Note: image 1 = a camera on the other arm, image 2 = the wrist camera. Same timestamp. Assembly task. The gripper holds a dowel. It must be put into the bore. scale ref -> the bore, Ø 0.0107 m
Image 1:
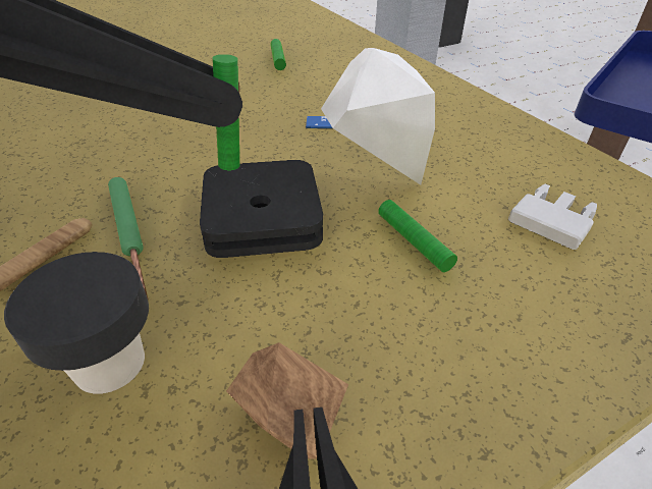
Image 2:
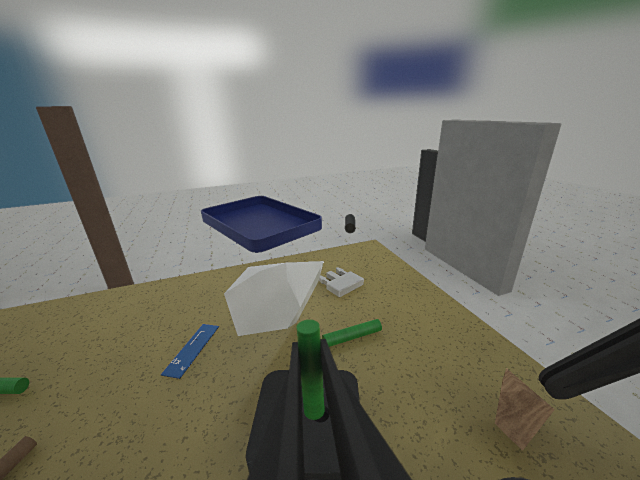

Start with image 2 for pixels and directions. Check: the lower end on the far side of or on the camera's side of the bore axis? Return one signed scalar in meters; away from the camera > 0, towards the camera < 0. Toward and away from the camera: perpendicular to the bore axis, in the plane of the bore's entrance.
-0.0129
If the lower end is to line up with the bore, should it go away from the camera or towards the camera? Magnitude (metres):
Away, 0.0129 m
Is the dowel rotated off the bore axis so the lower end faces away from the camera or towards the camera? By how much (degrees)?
Towards, 5°
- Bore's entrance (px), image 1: [260, 201]
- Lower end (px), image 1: [229, 164]
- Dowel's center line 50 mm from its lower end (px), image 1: [225, 60]
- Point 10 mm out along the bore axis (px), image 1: [258, 185]
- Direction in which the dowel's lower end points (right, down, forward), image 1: [-0.10, 0.77, 0.63]
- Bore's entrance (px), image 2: [320, 413]
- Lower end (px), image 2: [314, 410]
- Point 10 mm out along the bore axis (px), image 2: [320, 401]
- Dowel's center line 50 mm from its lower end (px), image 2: [308, 327]
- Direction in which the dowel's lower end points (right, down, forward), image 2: [0.05, 0.94, 0.33]
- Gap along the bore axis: 0.0216 m
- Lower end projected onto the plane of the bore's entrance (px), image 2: [315, 436]
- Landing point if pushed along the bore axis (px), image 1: [234, 200]
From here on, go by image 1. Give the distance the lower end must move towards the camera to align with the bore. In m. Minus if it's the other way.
0.0029
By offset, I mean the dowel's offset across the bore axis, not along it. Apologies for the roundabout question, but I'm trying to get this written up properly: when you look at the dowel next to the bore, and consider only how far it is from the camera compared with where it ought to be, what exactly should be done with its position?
Move it closer to the camera
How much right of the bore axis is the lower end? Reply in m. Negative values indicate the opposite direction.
-0.0130
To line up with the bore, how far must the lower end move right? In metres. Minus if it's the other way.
0.0130
